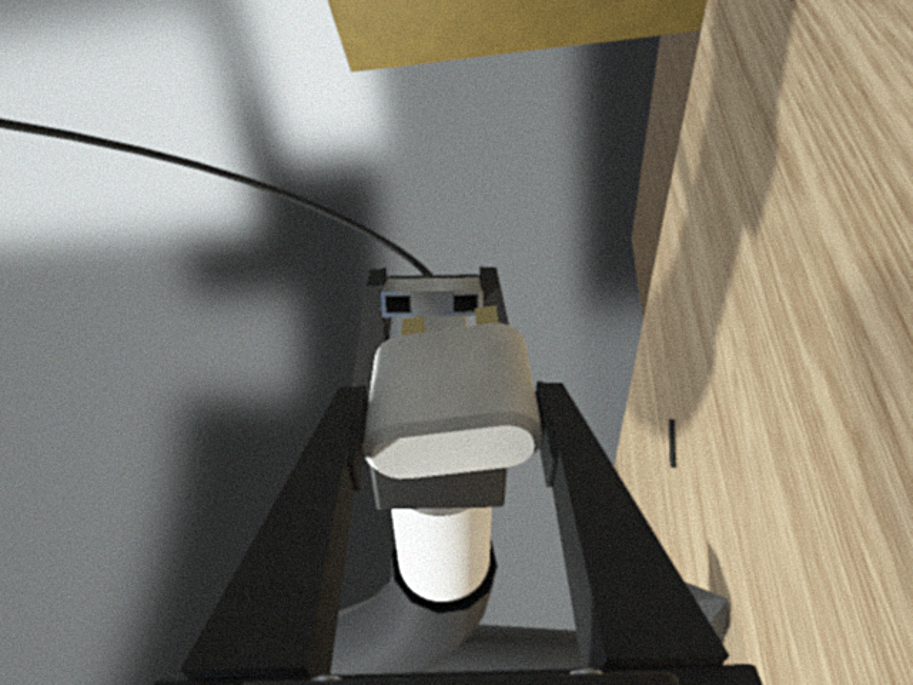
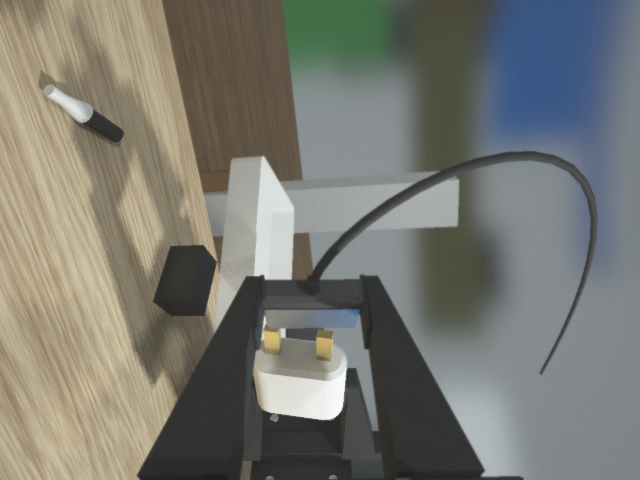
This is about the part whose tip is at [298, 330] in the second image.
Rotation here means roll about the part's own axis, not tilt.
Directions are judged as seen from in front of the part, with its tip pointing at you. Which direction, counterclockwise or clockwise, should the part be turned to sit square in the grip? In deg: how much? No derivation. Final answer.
counterclockwise, 9 deg

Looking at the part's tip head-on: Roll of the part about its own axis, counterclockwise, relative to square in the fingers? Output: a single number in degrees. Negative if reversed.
-9
